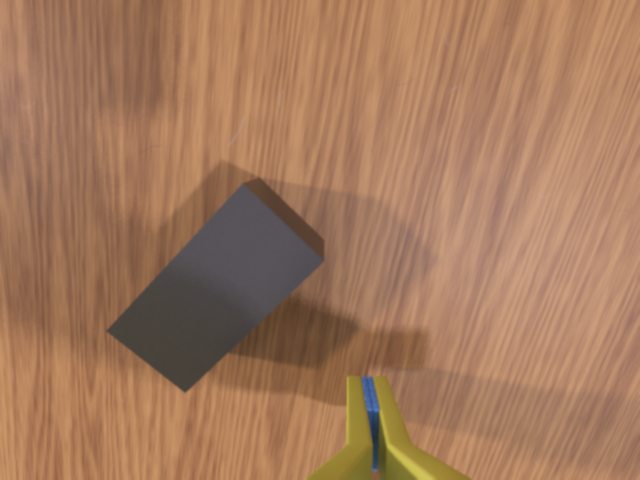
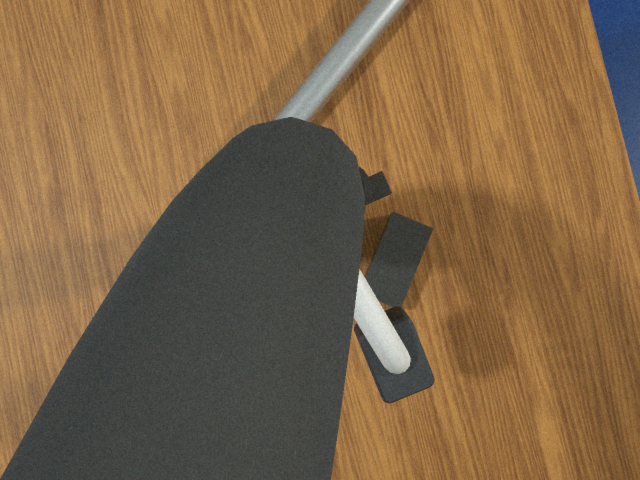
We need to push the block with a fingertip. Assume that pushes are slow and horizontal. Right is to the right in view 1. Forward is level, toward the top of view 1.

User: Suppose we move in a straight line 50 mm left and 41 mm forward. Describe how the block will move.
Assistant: It slides, and turns clockwise by about 25° (seen from above).

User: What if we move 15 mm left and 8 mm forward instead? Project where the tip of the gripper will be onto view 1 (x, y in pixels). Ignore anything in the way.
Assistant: (325, 384)

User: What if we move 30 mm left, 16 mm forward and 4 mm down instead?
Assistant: (281, 356)

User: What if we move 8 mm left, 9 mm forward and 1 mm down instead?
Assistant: (342, 380)
